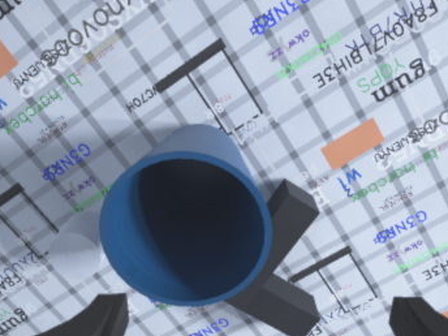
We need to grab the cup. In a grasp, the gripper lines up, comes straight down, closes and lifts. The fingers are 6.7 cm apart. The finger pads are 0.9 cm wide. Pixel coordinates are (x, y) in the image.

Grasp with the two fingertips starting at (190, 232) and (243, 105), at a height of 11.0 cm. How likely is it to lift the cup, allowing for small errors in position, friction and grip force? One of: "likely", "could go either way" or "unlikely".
could go either way
